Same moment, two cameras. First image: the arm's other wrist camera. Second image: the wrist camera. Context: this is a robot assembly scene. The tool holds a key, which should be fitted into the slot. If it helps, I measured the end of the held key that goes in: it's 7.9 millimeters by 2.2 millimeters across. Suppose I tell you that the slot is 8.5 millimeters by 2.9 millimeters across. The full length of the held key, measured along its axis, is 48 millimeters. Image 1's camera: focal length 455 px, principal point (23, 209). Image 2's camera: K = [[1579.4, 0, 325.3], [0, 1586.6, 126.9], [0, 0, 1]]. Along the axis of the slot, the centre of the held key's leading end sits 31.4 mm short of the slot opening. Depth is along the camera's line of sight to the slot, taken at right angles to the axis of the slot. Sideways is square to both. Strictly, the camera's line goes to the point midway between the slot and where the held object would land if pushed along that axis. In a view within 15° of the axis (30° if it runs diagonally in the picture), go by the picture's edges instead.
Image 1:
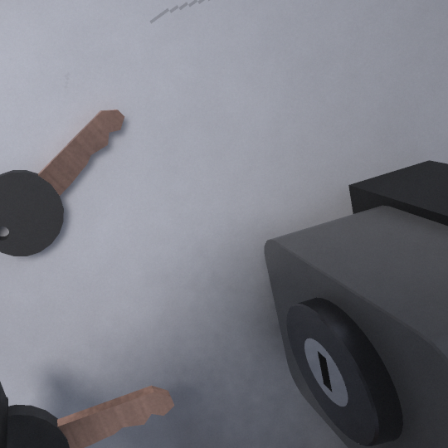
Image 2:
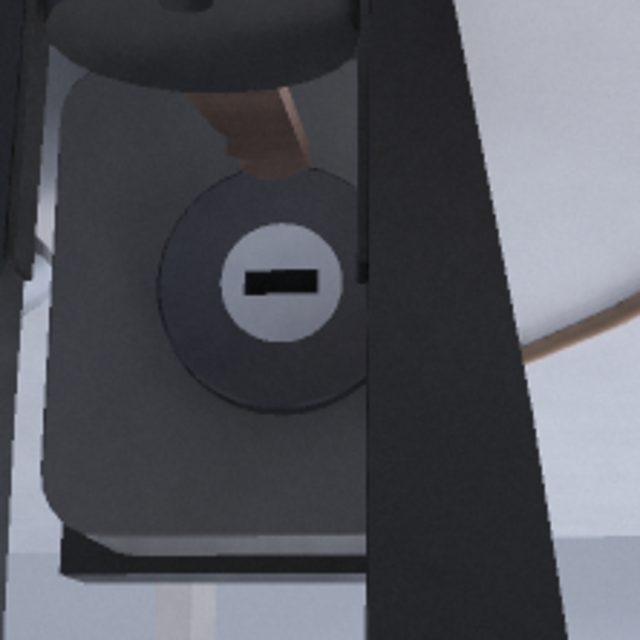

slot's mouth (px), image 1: (325, 371)
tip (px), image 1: (171, 397)
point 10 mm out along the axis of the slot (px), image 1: (276, 384)
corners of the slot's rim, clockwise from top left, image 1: (317, 350), (326, 358), (332, 392), (323, 383)
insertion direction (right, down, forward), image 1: [0.95, -0.31, -0.09]
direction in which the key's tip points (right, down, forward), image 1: [0.92, -0.39, -0.11]
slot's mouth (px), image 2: (281, 282)
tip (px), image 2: (272, 167)
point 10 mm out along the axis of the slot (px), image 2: (277, 260)
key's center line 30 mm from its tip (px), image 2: (219, 51)
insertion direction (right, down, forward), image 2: [0.02, 0.33, 0.94]
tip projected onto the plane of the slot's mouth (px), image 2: (287, 251)
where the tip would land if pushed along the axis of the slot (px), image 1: (314, 358)

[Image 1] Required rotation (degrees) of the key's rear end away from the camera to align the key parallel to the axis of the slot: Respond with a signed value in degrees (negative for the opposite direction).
-3

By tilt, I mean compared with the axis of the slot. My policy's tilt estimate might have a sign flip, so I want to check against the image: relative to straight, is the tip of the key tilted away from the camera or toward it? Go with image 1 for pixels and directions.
The tip is tilted toward the camera.

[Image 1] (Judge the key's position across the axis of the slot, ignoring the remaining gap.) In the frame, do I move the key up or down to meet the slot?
down

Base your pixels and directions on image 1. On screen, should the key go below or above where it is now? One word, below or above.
below

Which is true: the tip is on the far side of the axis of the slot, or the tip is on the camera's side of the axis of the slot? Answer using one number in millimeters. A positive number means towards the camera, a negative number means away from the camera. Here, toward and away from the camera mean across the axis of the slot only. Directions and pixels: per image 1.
-2.3

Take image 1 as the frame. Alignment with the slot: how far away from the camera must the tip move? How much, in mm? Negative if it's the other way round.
-2.3

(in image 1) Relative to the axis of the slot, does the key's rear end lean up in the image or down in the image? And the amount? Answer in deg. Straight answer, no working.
down, 4°

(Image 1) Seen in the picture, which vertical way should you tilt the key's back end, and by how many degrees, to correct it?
Up, 4°

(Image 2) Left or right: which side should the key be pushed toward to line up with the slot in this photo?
left

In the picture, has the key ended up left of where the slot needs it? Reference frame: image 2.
No
